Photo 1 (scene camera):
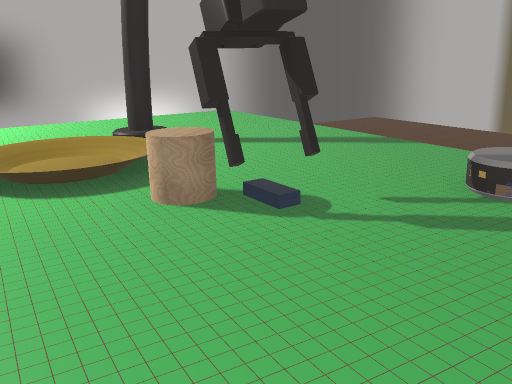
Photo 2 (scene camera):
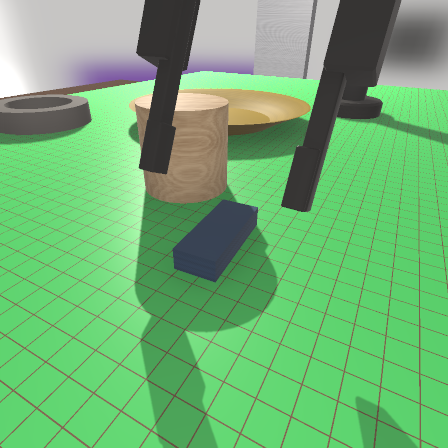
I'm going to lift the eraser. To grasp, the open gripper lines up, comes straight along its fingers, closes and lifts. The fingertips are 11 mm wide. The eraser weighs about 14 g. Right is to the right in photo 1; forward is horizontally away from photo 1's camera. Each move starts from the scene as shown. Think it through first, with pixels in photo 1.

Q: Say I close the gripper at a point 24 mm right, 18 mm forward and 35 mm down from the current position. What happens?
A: Open fingertips: (270, 196) and (331, 185)
Their height above the table: 4 mm
Way in: a finger hits the eraser at (263, 185).
Answer: A finger hits the eraser on the way in.

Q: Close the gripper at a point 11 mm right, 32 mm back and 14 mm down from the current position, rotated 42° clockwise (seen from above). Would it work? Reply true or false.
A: Open fingertips: (252, 181) and (333, 184)
Their height above the table: 25 mm
Way in: clear.
Between the pads: nothing. They close 23 mm to the side of it.
Answer: false

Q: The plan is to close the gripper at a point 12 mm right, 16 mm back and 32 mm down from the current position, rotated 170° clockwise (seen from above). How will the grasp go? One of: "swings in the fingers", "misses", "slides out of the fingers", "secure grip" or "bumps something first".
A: Open fingertips: (261, 206) and (318, 191)
Their height above the table: 7 mm
Way in: clear.
The fingers overlap it by 7 mm from their tips.
Width at the pads: 23 mm
Once gripped, the pads press on it head-on.
Weight: about 14 g
Center of mass: (270, 192)
The pads can hold that.
Answer: secure grip

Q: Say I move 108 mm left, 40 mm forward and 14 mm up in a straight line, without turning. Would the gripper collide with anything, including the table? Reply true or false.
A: Path of the gripper's tip: (276, 159) to (163, 138)
Height above the table: 39 mm to 53 mm
After 24 mm, a finger hits the cylinder at (199, 135).
Answer: true
